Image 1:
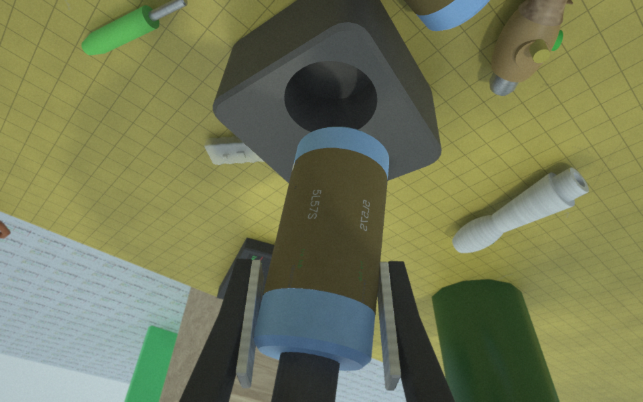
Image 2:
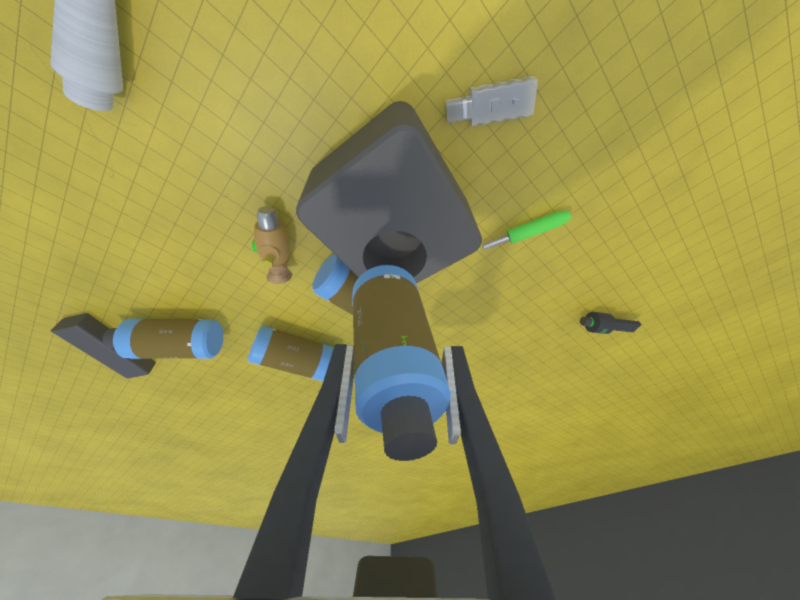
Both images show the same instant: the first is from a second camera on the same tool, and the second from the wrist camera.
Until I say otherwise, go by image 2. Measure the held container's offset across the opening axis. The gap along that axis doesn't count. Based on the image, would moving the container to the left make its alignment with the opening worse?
Yes
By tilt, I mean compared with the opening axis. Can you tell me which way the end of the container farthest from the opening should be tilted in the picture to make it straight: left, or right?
Left
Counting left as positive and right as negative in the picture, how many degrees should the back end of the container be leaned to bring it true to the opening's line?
6°
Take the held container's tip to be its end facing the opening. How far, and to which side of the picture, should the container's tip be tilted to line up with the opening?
6° to the right
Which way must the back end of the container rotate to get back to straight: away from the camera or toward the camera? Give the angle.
Away from the camera, 8°
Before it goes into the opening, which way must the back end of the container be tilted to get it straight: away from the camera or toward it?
The back end must be tilted 8° away from the camera.
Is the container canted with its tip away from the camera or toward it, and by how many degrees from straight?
Tip away from the camera, 8°
